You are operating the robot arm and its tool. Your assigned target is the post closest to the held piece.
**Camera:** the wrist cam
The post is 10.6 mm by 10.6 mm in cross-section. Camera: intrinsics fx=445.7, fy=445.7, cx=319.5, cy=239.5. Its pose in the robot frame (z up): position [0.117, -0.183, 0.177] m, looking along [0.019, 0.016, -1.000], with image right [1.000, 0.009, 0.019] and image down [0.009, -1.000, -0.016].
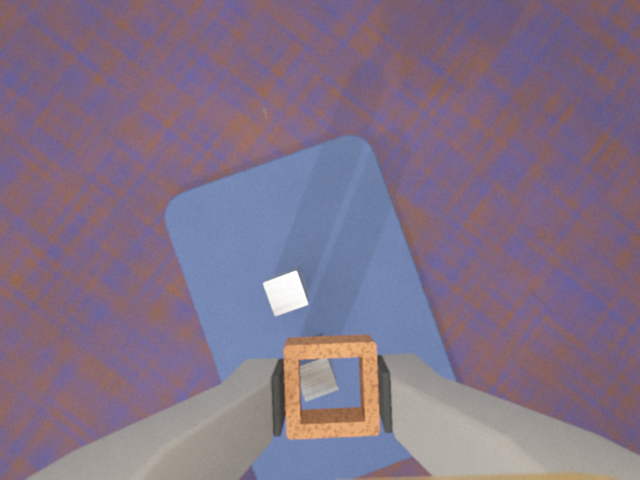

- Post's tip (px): (316, 379)
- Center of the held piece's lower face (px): (330, 378)
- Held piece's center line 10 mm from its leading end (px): (331, 390)
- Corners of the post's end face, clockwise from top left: (293, 368), (326, 356), (338, 389), (305, 401)
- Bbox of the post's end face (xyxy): [293, 356, 338, 401]
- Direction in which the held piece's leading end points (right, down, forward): [-0.02, 0.02, 1.00]
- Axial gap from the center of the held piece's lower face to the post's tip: 13.0 mm
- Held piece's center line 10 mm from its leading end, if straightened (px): (331, 390)
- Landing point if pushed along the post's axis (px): (328, 365)
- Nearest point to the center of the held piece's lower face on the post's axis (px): (316, 393)
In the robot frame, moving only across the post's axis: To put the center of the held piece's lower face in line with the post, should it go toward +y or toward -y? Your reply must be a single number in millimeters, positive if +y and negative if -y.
-4.0
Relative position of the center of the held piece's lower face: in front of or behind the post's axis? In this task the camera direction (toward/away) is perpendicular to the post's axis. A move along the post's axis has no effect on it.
In front
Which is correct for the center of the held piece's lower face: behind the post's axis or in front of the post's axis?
In front
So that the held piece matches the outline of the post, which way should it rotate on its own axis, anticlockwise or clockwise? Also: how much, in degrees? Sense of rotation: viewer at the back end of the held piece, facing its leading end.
18° anticlockwise
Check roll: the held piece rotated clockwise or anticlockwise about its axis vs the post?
Clockwise
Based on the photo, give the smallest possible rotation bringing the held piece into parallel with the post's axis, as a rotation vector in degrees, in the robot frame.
[0, 0, 0]
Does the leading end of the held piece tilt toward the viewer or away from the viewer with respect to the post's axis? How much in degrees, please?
0°
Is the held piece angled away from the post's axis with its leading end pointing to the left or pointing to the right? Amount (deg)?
0°
